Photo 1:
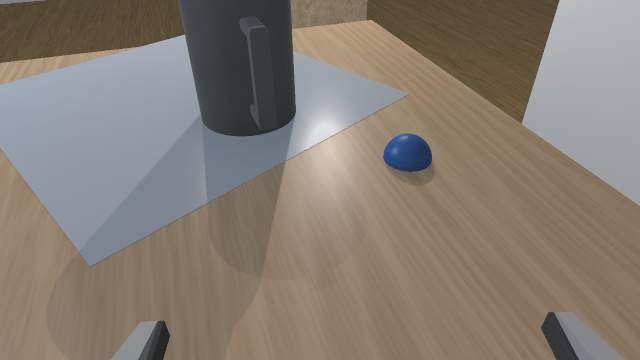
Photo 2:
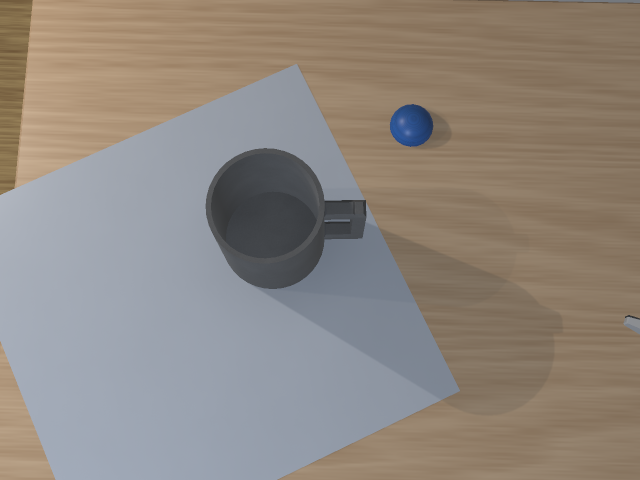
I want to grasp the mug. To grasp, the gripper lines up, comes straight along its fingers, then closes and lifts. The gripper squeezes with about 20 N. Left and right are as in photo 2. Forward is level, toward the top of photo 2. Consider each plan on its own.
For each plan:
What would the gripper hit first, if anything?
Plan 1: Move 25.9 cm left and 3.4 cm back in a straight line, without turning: The mug
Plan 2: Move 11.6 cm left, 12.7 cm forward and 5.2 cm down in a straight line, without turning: The table
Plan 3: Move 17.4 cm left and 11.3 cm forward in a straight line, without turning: Nothing
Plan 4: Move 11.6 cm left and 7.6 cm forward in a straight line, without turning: Nothing
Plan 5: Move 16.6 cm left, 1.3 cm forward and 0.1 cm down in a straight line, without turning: Nothing
